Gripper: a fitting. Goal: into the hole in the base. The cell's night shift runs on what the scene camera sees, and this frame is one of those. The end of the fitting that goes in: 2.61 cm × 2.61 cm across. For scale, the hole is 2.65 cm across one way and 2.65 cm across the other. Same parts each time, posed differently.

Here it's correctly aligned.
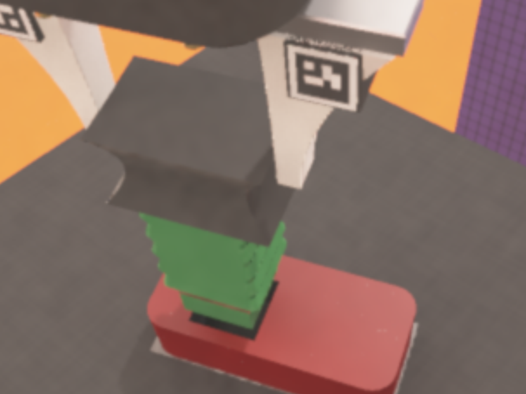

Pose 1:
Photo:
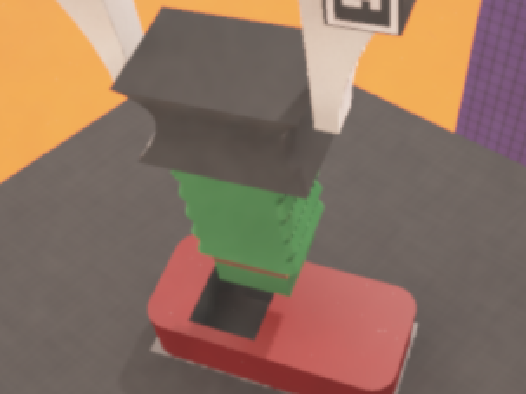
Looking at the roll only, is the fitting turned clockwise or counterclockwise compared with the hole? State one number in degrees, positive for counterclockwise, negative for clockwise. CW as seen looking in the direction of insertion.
0
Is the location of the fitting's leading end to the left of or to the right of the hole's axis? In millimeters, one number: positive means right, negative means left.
14.8
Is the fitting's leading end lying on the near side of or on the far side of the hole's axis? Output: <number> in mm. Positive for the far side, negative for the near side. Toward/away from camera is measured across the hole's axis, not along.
2.3
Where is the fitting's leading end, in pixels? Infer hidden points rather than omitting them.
(268, 259)
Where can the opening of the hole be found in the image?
(234, 300)
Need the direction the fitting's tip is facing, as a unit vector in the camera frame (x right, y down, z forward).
[0.12, 0.54, 0.83]
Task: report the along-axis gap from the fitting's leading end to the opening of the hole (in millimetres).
20.3

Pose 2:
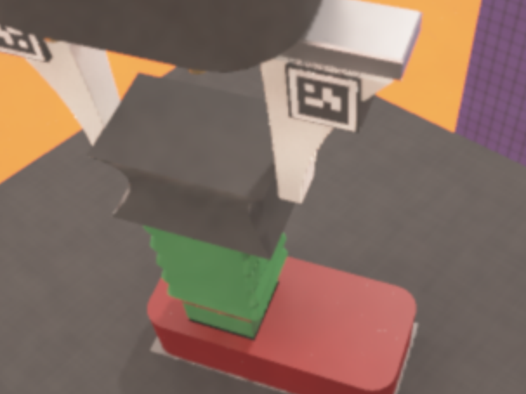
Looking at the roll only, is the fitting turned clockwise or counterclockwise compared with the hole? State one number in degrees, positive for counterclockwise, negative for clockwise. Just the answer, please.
0
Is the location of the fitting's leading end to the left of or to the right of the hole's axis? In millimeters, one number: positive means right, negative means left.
0.0
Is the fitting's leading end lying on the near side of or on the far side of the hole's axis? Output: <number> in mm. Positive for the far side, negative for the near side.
0.0
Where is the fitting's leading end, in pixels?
(234, 299)
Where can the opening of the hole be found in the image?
(234, 300)
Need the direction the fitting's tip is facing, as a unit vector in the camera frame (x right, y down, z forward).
[0.07, 0.53, 0.85]
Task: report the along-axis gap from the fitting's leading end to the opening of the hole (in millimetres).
1.1

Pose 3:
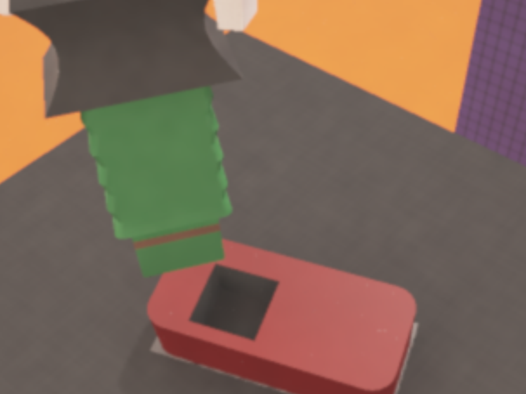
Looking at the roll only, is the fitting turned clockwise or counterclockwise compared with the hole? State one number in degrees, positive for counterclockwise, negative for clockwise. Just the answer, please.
35
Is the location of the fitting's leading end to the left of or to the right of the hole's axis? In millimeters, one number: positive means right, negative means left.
-13.4
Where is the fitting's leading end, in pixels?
(179, 243)
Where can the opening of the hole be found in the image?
(234, 300)
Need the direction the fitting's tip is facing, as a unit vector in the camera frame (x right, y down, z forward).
[0.09, 0.72, 0.69]
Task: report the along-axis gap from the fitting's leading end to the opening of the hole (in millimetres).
44.0

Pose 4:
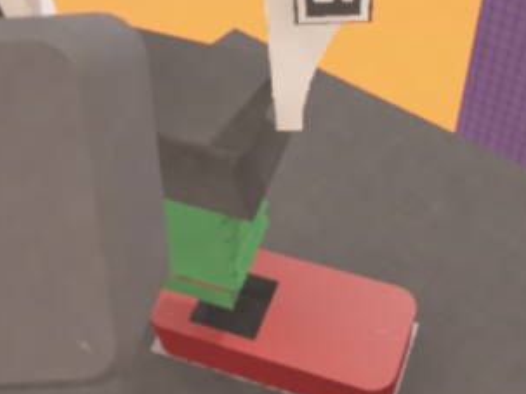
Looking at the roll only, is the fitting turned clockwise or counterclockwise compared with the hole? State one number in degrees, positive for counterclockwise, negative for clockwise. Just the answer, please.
1
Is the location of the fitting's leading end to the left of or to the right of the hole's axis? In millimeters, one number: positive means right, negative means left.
-5.5
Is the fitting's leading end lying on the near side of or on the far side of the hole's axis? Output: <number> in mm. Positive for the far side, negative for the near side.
3.9
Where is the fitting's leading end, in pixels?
(211, 270)
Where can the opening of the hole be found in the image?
(234, 300)
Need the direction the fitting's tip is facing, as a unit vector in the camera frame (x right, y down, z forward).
[0.04, 0.52, 0.85]
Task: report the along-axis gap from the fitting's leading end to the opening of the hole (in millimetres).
17.8

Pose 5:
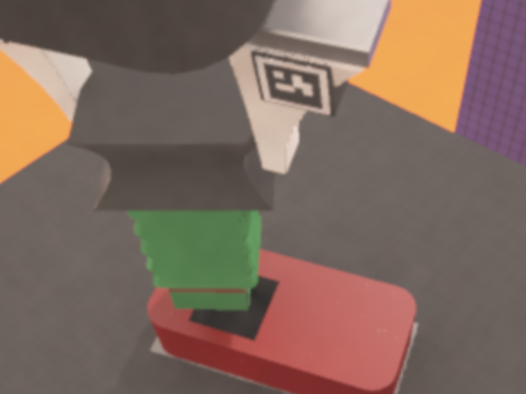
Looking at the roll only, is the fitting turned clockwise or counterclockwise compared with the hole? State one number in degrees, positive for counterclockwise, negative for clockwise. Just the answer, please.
18
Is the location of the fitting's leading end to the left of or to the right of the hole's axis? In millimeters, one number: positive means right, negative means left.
-5.1
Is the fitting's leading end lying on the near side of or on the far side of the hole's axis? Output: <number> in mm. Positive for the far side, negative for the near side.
3.8
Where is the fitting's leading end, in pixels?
(215, 279)
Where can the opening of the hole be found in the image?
(234, 300)
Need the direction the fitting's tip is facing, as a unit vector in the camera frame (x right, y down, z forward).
[0.06, 0.54, 0.84]
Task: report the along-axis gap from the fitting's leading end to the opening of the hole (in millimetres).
11.6

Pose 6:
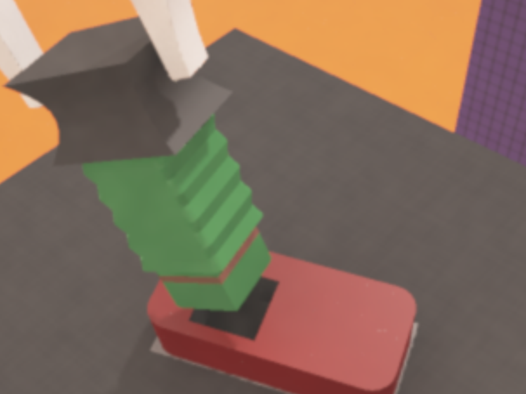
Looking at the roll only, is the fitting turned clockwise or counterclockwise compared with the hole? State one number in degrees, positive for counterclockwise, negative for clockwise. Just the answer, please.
-3
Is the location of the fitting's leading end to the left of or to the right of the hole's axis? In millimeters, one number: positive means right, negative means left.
-1.7
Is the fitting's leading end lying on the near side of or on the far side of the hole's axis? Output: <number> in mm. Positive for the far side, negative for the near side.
-4.6
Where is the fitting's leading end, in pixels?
(225, 284)
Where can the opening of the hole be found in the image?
(234, 300)
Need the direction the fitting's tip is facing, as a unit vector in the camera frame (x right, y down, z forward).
[0.37, 0.75, 0.54]
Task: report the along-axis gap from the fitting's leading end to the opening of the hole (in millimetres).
19.9
